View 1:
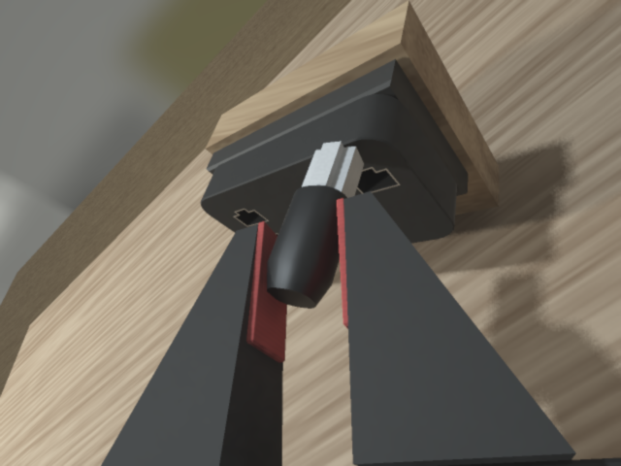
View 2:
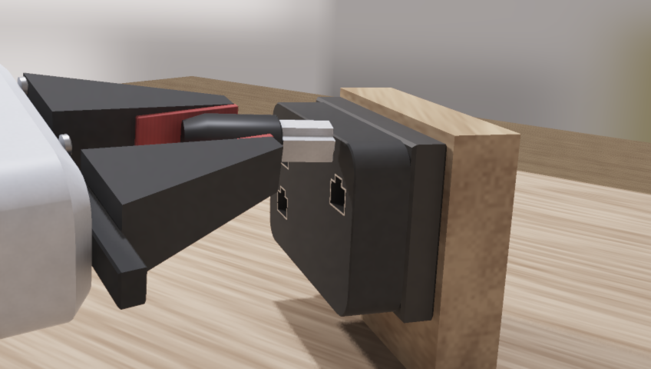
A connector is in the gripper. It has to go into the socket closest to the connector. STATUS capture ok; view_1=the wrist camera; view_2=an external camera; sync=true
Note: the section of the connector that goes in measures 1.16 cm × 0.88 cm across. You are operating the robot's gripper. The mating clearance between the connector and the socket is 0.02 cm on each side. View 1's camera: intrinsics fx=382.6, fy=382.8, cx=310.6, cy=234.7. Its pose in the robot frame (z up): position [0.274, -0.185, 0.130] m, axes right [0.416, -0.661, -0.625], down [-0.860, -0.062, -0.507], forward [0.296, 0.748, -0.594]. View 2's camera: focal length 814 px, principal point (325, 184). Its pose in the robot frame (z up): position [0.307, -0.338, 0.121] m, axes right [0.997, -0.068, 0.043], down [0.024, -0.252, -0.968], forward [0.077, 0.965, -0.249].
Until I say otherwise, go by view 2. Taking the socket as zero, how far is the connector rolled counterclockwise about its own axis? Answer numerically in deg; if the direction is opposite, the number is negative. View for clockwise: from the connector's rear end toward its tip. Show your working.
Across its tip, its midline runs from (327, 156) to (331, 128)
Matched to the socket, that would run from (328, 157) to (330, 126)
So it's rolled about 15° clockwise
Answer: -15
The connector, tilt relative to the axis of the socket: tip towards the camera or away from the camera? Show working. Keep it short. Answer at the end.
If it were straight, the connector would be seen about 71° from end-on
It's seen about 74° from end-on
Its rear end leans 74 - 71 = 3° away from the camera, so its tip points towards the camera
Answer: Towards
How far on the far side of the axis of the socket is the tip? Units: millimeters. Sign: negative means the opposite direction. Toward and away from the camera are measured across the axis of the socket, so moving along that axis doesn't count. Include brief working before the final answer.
View 2: tip at (329, 142), socket at (337, 196)
View 1: tip at (340, 156), socket at (374, 182)
Let g be the gap along the axis, d the offset away from view 2's camera, and s the offset downward in view 2
s ≈ -15.7 mm
In view 2 it looks 1.6 mm out along the axis: 0.94 g + 0.33 d + 0.01 s = 1.6
In view 1 it looks -10.2 mm across the axis (right is positive): -0.6 d + 0.8 s = -10.2
Solving: g = 3.3 mm, d = -3.9 mm
Answer: -3.9
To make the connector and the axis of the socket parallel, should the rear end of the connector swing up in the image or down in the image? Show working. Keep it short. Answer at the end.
Tip at (329, 142)
30 mm back along its center line: (223, 140)
If it were straight, that would be at (224, 144)
The difference has a component of 4.3 px up in the image
At about 3.68 px/mm, that's 4.3 / 3.68 = 1.2 mm
Its rear end leans asin(1.2 / 30) = 2° that way, so its tip points down in the image
Answer: Down
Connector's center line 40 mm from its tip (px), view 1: (292, 293)
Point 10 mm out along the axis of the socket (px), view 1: (368, 210)
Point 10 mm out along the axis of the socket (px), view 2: (304, 198)
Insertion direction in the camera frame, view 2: [0.95, -0.04, 0.32]
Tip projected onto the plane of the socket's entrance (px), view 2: (340, 141)
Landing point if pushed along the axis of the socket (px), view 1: (342, 147)
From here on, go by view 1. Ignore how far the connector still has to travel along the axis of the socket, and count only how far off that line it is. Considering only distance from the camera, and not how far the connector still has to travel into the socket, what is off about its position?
It is too close to the camera
